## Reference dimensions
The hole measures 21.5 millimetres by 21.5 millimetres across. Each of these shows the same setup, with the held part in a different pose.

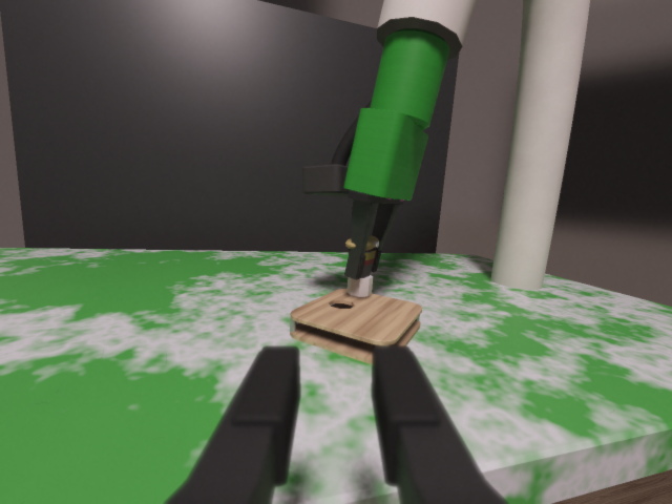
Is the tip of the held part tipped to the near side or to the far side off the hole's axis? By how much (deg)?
0°

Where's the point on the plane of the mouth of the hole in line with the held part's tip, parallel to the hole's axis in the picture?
(358, 296)

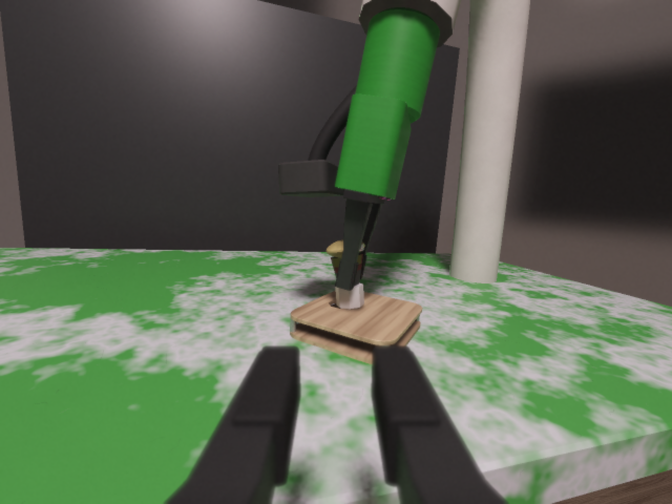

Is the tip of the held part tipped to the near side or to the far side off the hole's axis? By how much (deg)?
Near side, 4°

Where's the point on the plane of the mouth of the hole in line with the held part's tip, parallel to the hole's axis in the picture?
(350, 307)

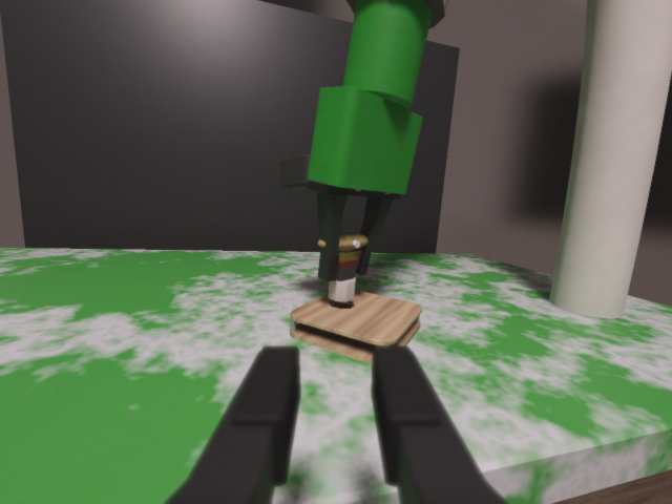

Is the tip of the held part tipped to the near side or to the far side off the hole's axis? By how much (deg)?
Far side, 2°

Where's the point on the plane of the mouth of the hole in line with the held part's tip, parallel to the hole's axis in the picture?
(340, 304)

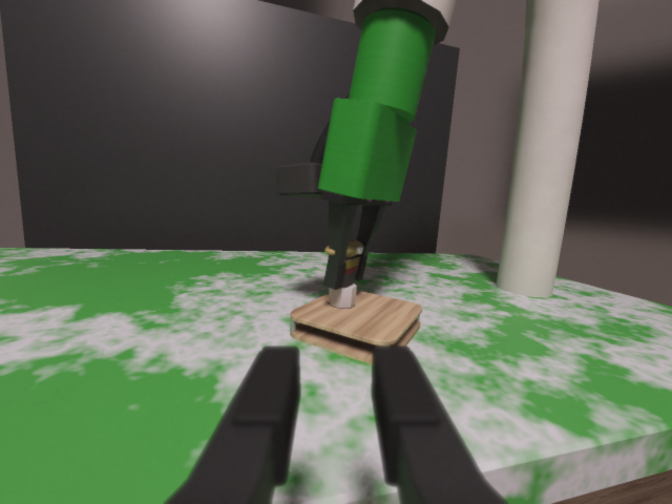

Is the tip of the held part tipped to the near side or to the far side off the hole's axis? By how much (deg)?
0°

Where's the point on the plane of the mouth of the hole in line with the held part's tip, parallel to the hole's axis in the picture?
(341, 304)

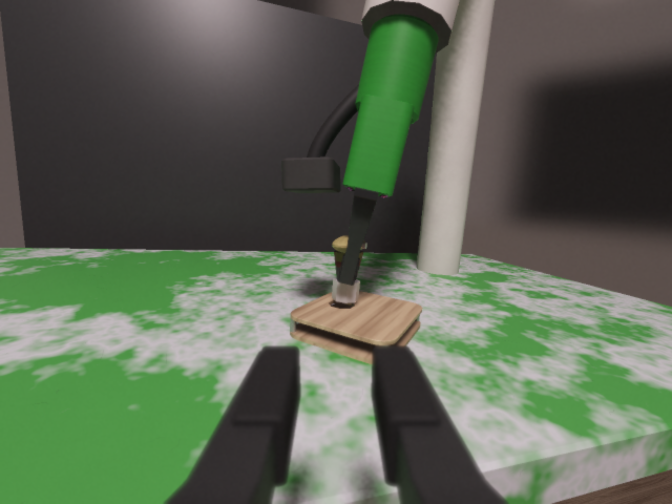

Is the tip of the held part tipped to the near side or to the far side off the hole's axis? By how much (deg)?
Near side, 2°

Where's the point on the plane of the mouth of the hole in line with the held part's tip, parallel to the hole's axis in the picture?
(344, 303)

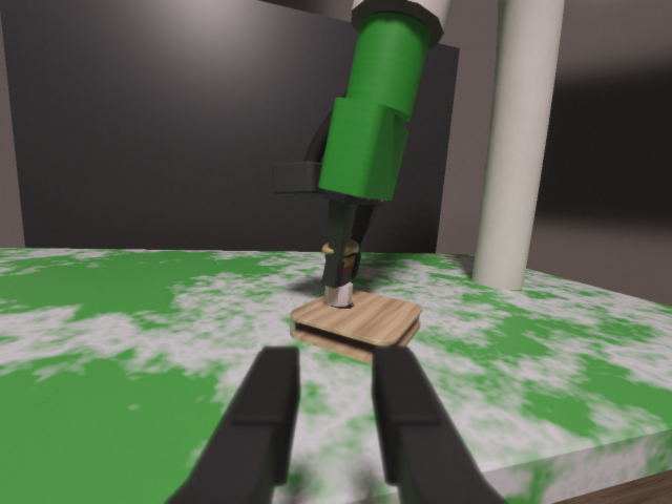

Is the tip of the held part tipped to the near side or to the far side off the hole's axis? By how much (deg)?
0°

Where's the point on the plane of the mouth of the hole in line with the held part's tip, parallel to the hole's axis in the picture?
(337, 303)

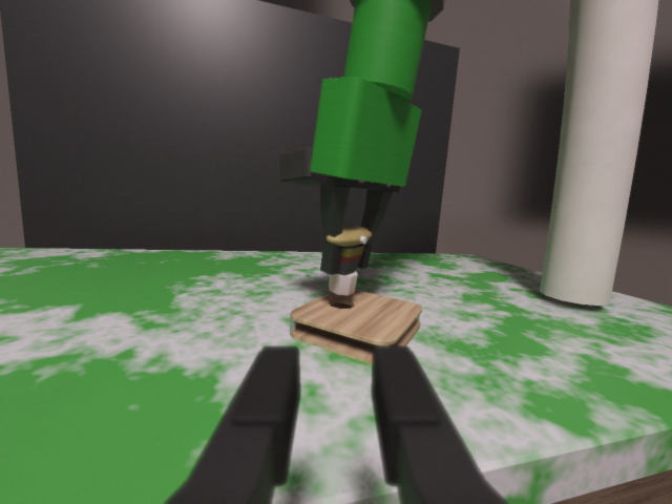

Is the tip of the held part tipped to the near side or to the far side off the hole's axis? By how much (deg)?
Far side, 8°

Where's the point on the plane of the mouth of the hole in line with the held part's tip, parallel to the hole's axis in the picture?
(340, 303)

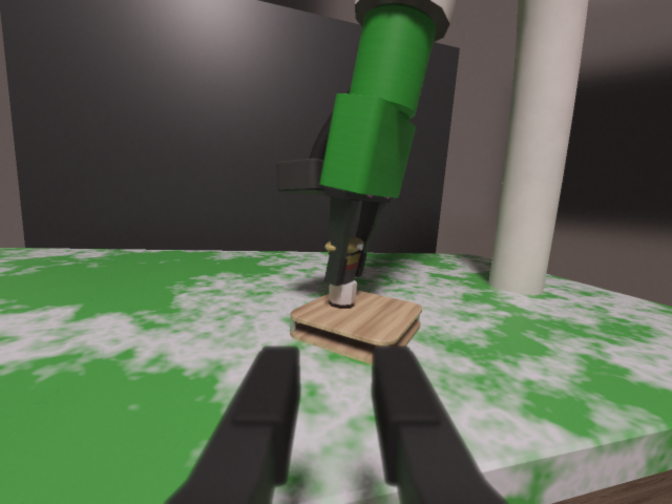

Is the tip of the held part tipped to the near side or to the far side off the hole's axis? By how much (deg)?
0°

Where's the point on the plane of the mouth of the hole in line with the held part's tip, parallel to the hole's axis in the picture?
(341, 304)
